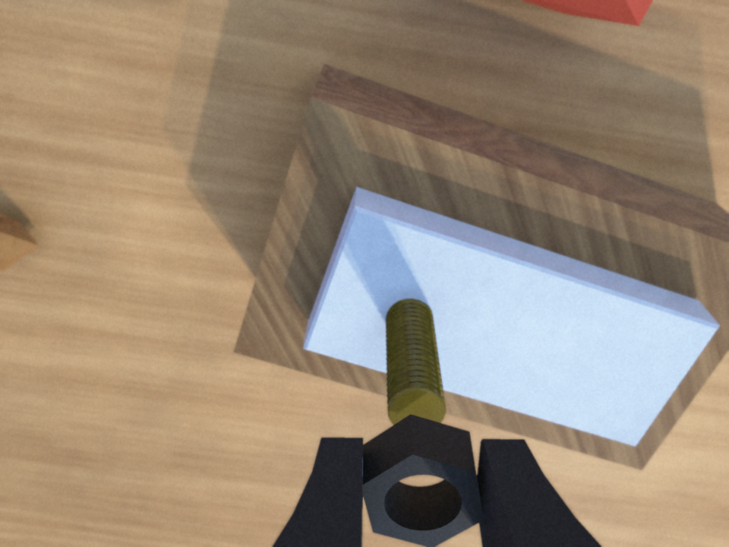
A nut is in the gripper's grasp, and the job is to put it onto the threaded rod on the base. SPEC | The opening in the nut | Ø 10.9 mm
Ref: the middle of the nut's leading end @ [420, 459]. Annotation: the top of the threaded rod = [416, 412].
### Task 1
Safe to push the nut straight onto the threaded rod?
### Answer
Yes. It's lined up and straight, so push it straight on.
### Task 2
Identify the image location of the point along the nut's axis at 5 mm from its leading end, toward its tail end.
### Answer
[421, 484]
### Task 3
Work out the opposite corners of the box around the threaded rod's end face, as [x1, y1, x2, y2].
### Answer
[387, 389, 445, 435]
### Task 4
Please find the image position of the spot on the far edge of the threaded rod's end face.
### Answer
[418, 435]
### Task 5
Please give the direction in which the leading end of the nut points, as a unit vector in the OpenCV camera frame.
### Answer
[0.03, -0.48, 0.88]
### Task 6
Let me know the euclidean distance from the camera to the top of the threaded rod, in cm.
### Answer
11.4 cm
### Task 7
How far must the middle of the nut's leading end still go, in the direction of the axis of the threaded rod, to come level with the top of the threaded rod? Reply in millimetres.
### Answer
10.6 mm
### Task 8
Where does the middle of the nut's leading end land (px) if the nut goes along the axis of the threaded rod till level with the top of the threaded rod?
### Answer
[416, 414]
